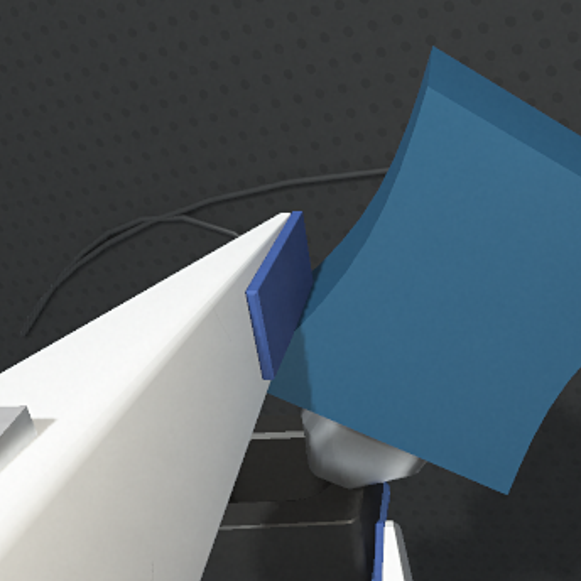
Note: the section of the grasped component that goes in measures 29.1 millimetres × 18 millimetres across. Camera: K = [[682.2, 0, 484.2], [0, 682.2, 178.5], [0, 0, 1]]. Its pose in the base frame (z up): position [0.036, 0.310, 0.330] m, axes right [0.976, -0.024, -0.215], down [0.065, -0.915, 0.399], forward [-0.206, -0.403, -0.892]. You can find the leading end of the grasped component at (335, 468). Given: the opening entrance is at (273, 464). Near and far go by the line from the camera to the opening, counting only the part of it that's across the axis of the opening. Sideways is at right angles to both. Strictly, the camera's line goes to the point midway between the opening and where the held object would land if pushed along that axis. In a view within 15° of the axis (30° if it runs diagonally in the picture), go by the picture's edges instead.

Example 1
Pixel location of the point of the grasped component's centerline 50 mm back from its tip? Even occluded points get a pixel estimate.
(454, 308)
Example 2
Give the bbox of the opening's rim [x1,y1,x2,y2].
[204, 433, 338, 499]
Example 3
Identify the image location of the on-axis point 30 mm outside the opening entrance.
(251, 360)
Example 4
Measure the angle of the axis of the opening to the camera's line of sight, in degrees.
46°
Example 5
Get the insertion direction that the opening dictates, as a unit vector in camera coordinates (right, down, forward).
[0.02, 0.91, 0.41]
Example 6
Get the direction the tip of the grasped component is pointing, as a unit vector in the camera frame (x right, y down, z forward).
[-0.54, 0.77, 0.34]
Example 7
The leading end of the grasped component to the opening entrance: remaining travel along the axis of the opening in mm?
5 mm
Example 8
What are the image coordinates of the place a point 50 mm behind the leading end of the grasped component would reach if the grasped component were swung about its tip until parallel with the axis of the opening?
(305, 273)
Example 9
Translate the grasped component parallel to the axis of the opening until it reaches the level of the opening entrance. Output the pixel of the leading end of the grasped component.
(337, 486)
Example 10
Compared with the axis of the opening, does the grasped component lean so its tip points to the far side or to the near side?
far side
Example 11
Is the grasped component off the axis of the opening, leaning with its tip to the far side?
yes
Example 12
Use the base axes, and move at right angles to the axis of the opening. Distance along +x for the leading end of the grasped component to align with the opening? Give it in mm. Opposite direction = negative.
-17
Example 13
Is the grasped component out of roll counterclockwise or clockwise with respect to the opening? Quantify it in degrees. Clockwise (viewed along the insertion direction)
counterclockwise, 1°
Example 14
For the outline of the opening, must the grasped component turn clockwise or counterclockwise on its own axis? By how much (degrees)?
clockwise, 1°
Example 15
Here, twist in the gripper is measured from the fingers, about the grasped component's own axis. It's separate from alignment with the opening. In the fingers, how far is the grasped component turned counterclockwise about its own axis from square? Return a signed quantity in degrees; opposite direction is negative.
3
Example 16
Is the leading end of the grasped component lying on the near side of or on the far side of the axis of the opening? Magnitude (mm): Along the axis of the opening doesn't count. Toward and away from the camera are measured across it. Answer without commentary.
near side, 12 mm
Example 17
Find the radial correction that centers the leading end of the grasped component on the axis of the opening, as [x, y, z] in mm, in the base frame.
[-17.4, 0.0, -2.8]
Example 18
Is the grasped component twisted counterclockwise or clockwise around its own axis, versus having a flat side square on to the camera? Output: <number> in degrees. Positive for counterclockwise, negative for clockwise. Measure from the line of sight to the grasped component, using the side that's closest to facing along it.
21
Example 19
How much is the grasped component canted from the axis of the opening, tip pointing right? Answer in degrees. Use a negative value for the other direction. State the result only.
-32
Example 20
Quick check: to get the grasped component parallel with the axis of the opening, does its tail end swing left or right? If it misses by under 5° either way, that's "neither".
left
